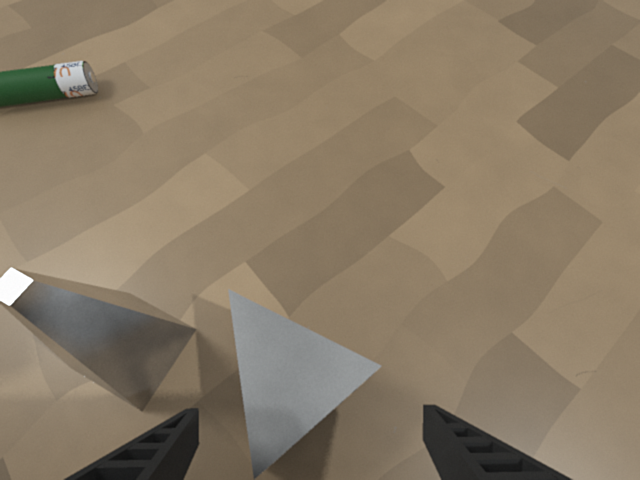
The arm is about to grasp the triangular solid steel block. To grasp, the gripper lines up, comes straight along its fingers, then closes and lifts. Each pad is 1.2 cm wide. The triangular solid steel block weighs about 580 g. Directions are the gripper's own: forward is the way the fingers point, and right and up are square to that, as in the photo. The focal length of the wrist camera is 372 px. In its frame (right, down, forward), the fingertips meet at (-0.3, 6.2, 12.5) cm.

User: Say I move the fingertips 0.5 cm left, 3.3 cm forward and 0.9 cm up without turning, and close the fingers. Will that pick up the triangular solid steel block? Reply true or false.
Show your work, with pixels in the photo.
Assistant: Open fingertips: (209, 364) and (387, 361)
Their height above the table: 2.7 cm
Way in: clear.
The fingers overlap it by 1.7 cm from their tips.
Width at the pads: 5.7 cm
Once gripped, the pads press on it about 5° from head-on.
Weight: about 580 g
Center of mass: (289, 377)
The pads can hold that.
Answer: true
